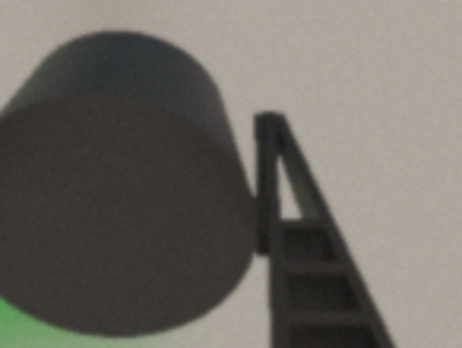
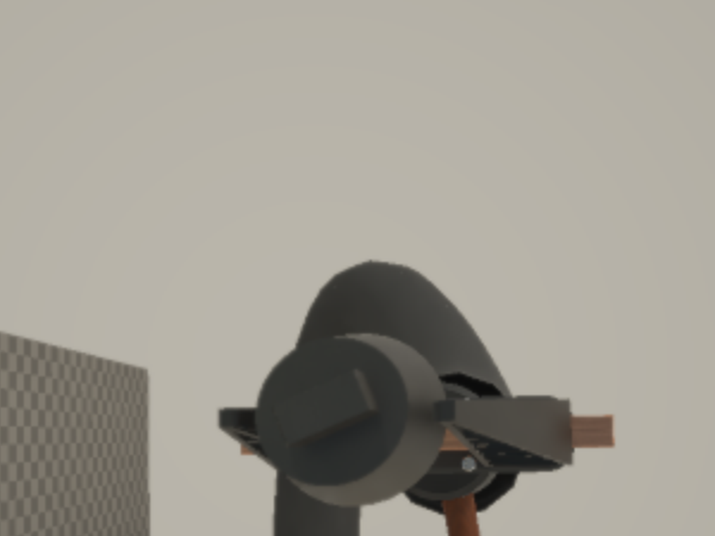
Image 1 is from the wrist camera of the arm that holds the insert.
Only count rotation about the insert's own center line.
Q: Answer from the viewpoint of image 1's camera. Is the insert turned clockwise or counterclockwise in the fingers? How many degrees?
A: 21.5° clockwise
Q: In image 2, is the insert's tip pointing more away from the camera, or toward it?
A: toward
